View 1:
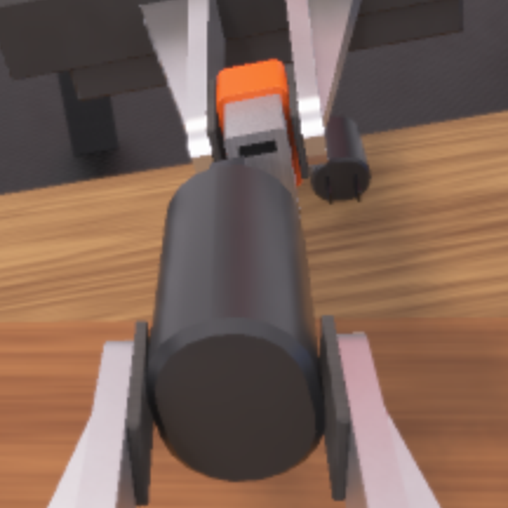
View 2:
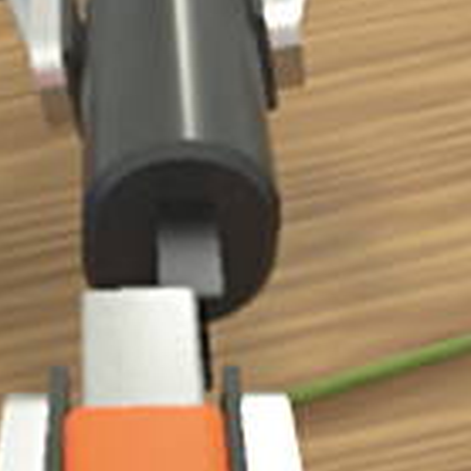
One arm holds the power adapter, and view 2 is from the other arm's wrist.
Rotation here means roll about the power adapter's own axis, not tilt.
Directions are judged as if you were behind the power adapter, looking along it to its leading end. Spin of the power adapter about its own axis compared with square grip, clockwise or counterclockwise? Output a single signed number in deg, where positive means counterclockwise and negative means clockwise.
12

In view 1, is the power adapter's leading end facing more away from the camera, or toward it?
away

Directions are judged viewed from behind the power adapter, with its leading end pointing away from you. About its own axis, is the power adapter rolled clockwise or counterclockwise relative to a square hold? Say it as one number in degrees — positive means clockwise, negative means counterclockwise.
-12
